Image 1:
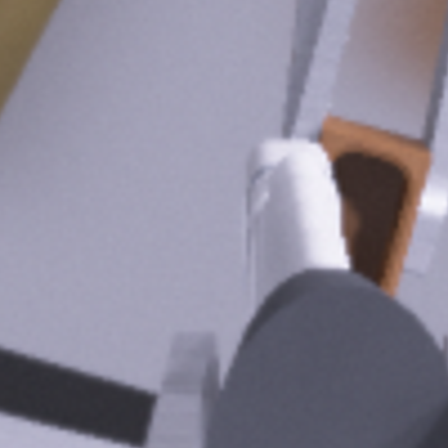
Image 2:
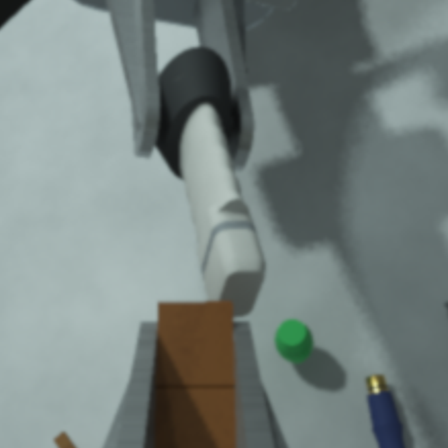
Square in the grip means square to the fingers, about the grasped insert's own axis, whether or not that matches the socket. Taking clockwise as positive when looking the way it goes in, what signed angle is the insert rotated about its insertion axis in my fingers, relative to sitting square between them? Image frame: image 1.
4°

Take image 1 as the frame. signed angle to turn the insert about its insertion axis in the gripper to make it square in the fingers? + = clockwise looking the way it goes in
-4°

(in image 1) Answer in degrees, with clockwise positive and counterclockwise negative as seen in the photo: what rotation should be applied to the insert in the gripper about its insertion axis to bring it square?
-4°

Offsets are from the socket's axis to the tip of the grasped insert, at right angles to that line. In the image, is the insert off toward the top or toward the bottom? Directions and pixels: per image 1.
Top

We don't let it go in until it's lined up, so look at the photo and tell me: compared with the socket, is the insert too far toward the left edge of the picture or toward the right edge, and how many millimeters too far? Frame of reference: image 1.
Toward the left edge, 10 mm

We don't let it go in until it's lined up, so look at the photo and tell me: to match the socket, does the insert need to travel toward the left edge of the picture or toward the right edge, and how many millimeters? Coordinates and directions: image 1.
Toward the right edge, 10 mm

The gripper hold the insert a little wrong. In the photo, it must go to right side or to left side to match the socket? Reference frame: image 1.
Right side

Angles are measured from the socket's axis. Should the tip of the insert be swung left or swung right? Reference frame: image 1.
It should be swung right.

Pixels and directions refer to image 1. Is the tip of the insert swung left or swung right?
It's swung left.

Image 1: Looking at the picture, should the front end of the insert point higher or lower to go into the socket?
lower

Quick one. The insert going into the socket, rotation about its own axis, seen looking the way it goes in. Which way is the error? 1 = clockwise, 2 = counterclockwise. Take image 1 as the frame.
2

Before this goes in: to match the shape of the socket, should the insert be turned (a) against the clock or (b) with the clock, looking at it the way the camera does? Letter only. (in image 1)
b
